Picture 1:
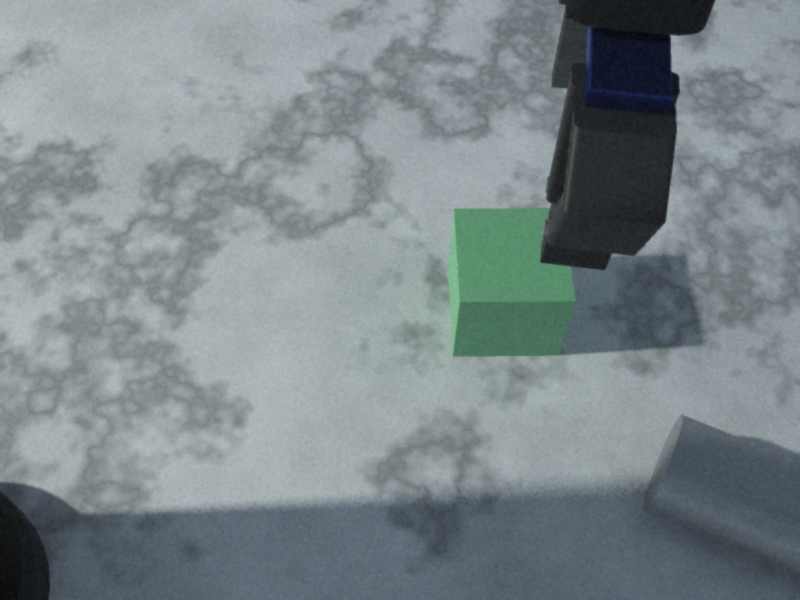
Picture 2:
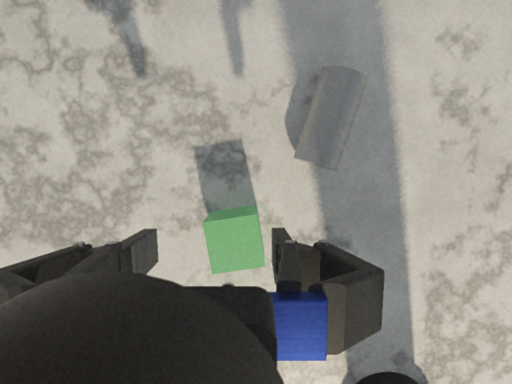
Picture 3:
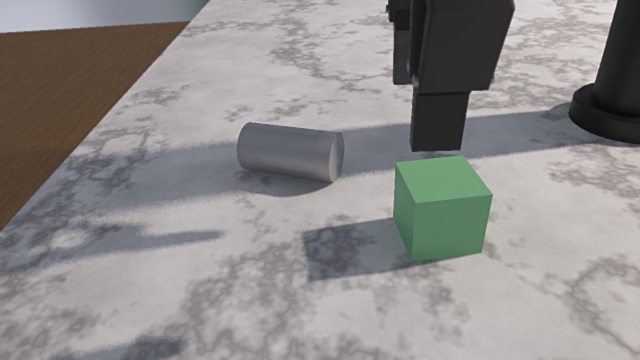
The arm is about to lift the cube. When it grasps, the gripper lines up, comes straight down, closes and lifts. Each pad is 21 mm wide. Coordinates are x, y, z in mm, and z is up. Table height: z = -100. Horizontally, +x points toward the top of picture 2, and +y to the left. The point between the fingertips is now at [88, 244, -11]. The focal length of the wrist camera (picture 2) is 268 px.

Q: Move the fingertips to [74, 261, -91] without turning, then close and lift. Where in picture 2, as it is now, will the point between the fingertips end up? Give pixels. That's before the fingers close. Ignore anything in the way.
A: [210, 231]

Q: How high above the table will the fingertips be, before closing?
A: 9 mm

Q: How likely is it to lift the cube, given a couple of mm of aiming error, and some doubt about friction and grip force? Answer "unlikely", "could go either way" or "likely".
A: unlikely

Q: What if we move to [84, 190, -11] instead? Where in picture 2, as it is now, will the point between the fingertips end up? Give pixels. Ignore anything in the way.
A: [305, 252]

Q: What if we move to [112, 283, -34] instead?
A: [161, 200]
